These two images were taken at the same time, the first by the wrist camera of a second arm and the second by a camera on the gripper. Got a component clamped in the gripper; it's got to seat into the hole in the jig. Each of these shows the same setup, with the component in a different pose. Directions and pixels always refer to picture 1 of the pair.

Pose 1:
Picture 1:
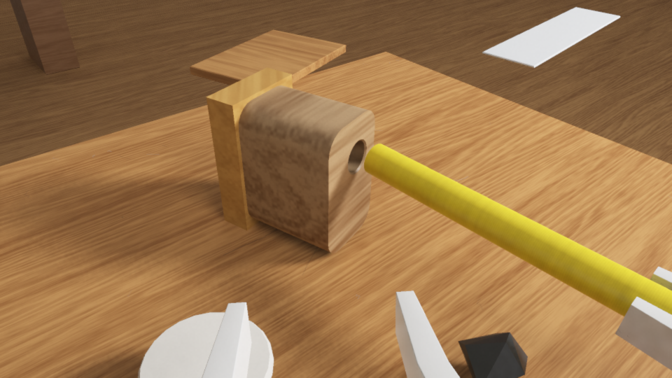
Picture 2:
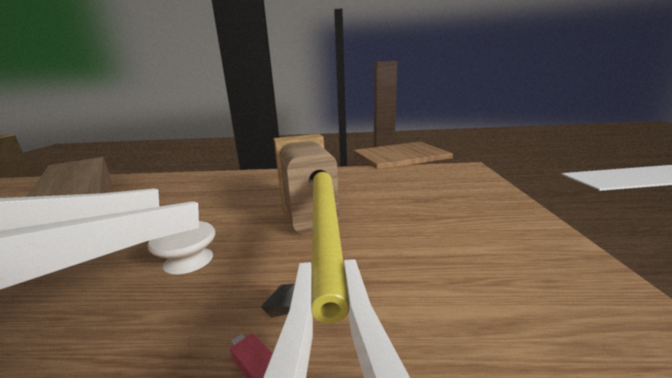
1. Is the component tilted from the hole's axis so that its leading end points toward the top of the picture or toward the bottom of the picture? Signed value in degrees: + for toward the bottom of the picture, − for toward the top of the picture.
-8
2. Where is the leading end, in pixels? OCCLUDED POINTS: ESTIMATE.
[374, 158]
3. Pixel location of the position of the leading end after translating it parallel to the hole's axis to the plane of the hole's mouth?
[358, 153]

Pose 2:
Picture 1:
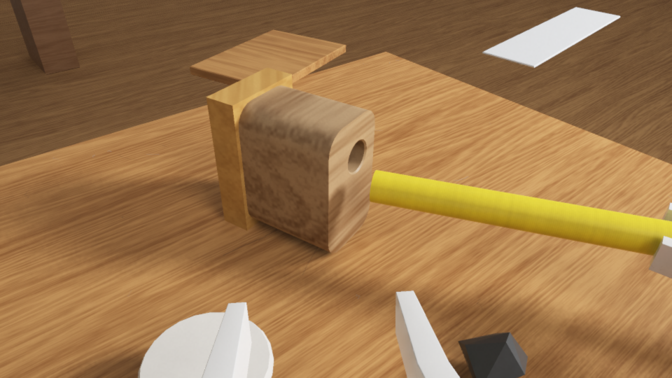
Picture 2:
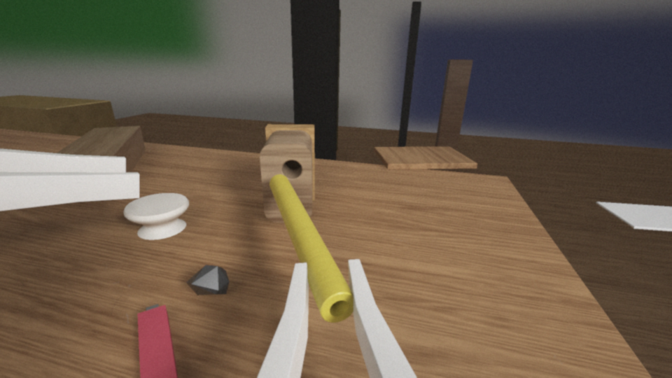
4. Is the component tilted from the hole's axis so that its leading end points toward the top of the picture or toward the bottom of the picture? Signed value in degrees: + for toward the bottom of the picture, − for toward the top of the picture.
9
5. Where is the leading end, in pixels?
[373, 186]
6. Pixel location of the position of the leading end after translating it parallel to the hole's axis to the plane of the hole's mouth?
[347, 176]

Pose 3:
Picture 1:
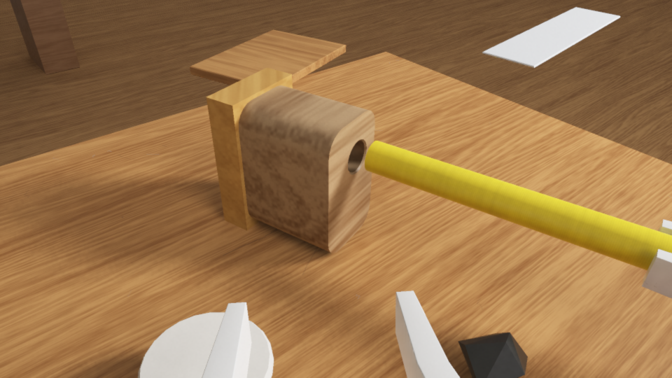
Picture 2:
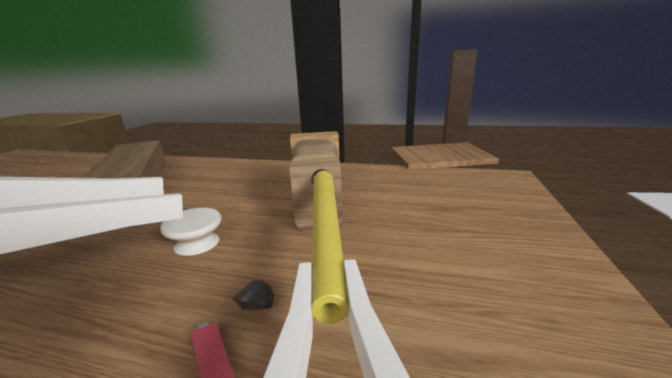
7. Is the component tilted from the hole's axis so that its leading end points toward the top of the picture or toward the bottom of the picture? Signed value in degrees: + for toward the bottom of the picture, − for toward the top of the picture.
0
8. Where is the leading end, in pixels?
[372, 155]
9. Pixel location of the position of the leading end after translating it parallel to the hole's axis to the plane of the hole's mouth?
[359, 151]

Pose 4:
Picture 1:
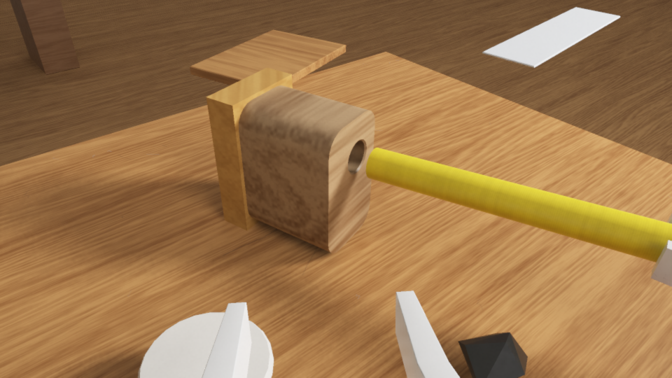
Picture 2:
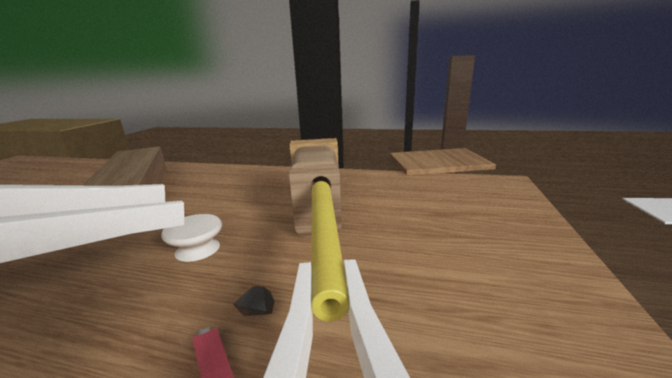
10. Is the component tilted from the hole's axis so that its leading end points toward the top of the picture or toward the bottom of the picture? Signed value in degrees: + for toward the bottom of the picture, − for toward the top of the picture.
3
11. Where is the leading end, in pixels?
[373, 163]
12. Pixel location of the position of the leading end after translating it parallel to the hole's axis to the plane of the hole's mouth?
[357, 157]

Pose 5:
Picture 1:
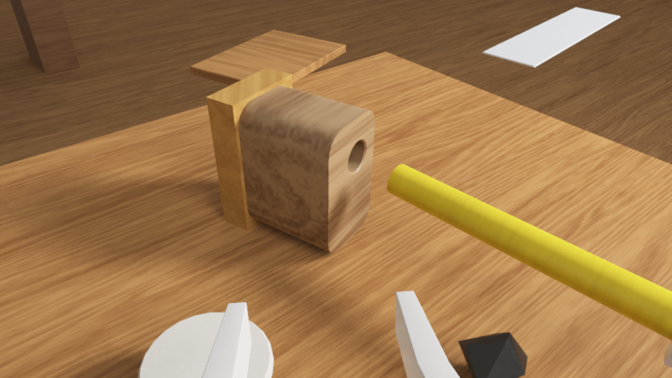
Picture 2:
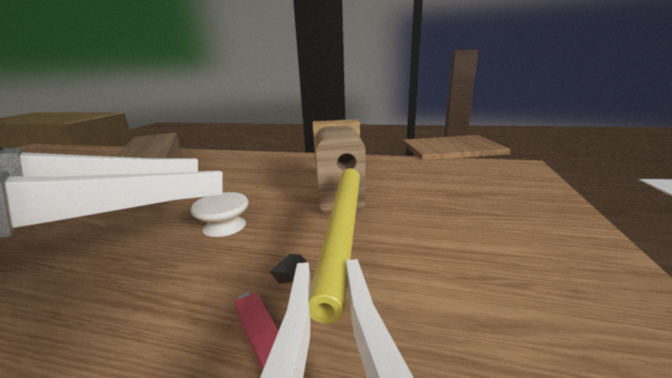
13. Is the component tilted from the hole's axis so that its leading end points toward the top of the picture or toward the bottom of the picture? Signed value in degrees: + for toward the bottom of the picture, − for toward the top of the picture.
-7
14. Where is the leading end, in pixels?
[396, 178]
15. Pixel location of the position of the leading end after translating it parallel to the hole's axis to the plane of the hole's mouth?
[358, 165]

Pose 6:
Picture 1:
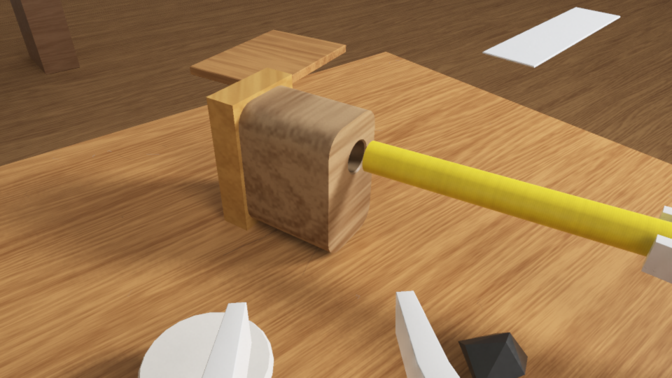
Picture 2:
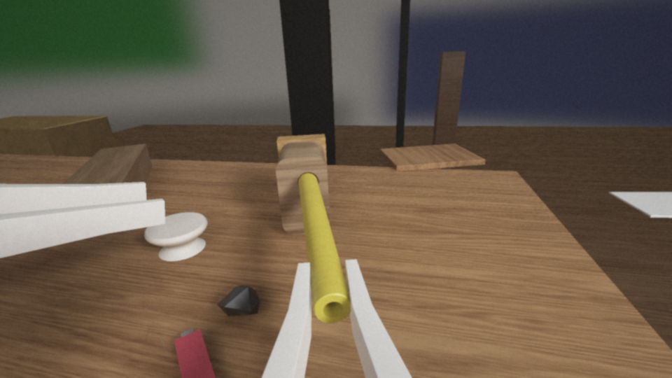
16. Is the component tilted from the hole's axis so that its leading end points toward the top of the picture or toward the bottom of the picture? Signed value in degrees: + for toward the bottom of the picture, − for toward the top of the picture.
2
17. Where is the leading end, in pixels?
[369, 156]
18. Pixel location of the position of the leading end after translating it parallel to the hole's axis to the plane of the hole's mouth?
[357, 152]
